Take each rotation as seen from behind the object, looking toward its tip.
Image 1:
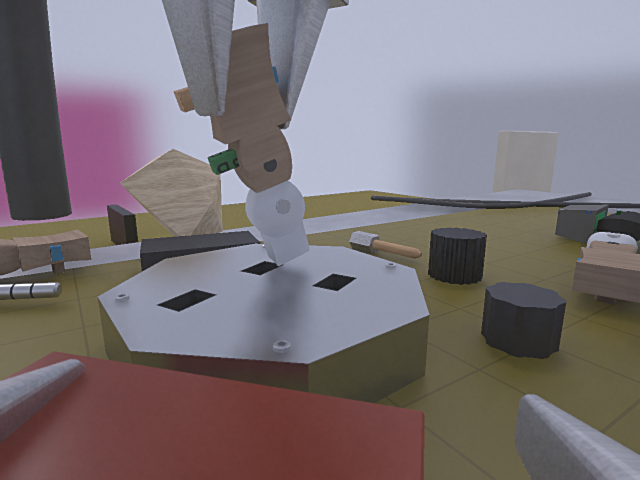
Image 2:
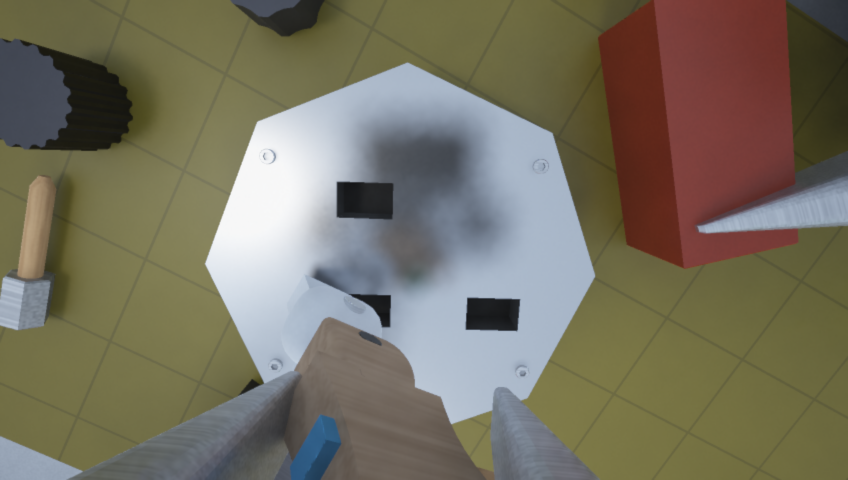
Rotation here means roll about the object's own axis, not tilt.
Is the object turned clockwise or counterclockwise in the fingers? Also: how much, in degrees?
31° clockwise

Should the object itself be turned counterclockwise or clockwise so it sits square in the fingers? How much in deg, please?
31° counterclockwise
